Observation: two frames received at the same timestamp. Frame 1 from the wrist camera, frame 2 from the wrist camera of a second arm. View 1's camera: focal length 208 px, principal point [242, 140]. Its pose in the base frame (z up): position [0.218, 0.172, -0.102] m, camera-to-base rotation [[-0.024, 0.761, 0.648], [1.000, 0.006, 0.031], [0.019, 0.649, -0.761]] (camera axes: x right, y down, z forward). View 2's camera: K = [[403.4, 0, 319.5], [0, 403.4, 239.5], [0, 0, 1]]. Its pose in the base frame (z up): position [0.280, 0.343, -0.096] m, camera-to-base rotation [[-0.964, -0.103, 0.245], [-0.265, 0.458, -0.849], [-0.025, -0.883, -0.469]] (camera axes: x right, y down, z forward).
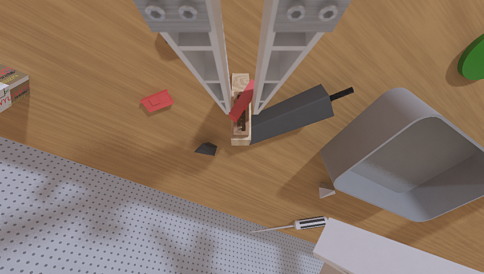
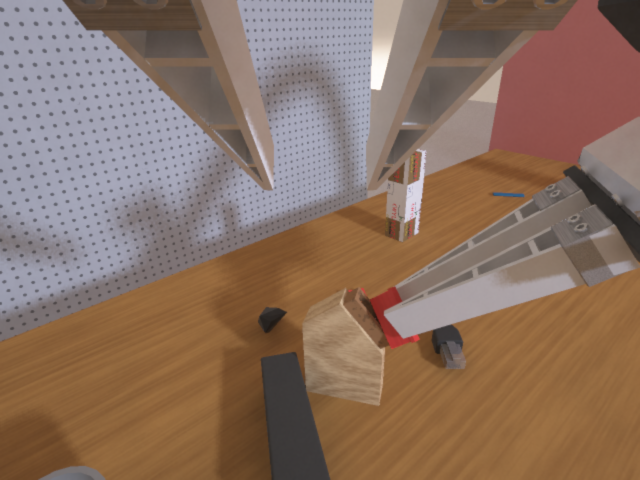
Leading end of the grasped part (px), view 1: [242, 105]
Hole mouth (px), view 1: [241, 112]
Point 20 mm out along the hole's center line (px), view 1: [242, 102]
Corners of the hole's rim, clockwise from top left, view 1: [237, 94], [245, 94], [245, 131], [237, 131]
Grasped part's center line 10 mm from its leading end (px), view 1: [243, 100]
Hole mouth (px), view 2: [375, 315]
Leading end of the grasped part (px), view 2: [382, 323]
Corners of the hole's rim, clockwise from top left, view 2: [360, 292], [391, 330], [390, 337], [358, 299]
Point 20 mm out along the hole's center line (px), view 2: [408, 299]
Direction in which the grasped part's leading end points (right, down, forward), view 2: [-0.73, 0.46, 0.51]
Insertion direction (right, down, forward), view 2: [-0.74, 0.47, 0.48]
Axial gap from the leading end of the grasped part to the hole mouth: 0.4 mm
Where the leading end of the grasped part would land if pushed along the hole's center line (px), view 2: [381, 323]
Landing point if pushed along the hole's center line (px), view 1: [242, 105]
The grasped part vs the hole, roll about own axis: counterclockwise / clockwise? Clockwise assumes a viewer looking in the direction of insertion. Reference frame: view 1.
Clockwise
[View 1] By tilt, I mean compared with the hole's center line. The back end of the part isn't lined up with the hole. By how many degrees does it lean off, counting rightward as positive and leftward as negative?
+2°
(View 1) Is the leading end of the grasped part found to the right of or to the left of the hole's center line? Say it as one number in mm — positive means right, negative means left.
0.4
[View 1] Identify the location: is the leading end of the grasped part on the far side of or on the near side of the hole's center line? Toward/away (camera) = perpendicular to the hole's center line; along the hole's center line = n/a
Far side
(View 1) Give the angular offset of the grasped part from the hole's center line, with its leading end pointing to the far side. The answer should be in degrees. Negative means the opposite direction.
0
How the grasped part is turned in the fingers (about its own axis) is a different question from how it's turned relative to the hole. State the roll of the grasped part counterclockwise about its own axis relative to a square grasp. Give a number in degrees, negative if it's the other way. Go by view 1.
-32
